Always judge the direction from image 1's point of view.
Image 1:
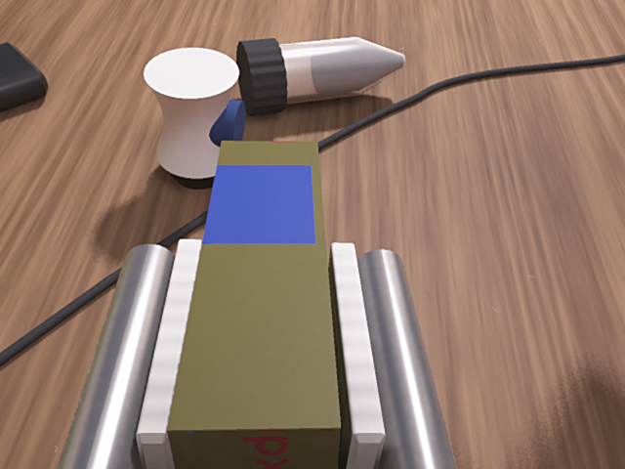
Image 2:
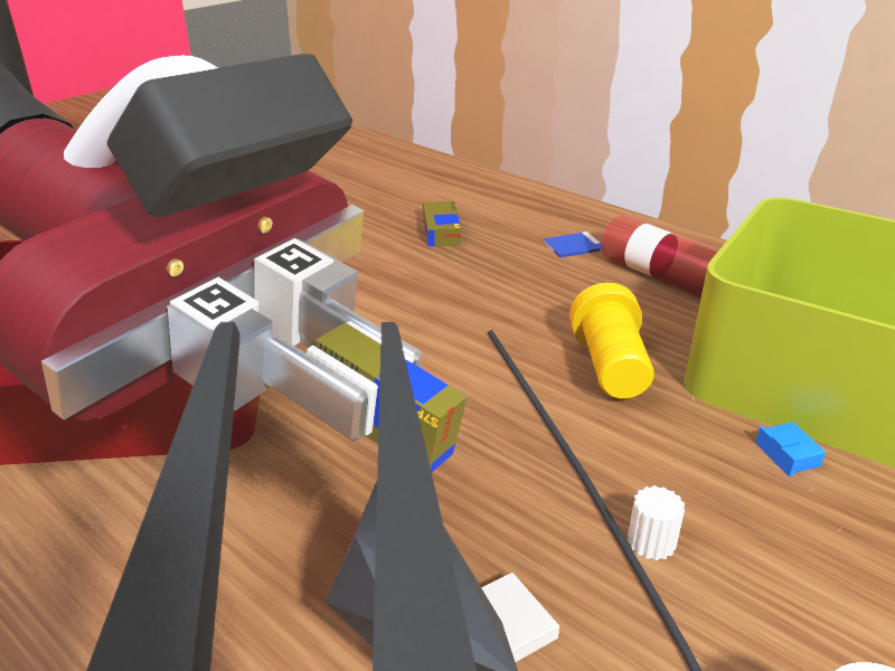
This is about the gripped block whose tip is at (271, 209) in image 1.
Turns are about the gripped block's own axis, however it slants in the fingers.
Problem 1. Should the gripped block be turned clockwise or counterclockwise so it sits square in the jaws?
Clockwise
